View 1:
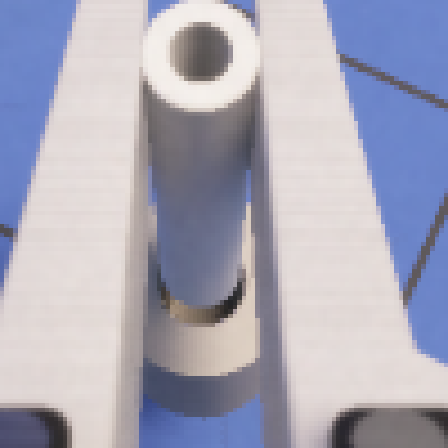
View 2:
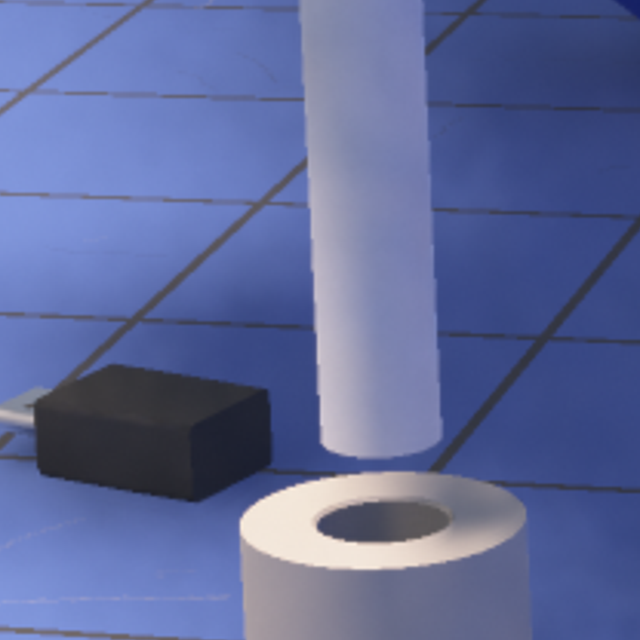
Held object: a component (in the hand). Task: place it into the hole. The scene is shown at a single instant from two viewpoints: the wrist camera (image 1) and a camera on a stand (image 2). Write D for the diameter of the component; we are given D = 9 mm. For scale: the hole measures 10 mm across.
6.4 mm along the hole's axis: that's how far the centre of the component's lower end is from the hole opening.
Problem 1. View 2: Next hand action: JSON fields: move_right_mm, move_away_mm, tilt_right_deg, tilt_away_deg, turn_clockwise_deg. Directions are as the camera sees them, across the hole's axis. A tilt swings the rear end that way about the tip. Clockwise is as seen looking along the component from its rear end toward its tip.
{"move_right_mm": -0.2, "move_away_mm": 0.0, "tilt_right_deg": 0, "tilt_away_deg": 0, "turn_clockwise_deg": 0}
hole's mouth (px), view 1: [202, 281]
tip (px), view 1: [200, 267]
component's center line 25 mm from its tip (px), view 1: [200, 201]
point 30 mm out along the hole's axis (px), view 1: [202, 206]
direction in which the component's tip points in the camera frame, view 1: [0.00, 0.47, 0.89]
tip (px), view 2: [381, 438]
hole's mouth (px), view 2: [383, 519]
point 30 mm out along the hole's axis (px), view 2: [364, 135]
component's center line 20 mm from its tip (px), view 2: [369, 181]
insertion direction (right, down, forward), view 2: [0.05, 0.98, 0.21]
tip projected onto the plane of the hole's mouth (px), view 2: [385, 518]
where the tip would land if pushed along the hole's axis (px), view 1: [200, 281]
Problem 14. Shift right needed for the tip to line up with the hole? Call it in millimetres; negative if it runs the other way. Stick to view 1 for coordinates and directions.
0.2
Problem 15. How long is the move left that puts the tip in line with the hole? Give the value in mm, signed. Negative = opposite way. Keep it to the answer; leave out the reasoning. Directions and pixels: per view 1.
-0.2
